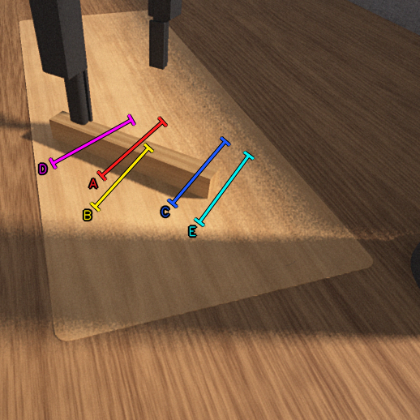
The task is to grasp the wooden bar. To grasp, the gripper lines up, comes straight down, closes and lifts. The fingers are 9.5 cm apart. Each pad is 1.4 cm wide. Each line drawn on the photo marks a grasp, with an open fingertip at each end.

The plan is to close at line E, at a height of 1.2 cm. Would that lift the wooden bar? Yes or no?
No
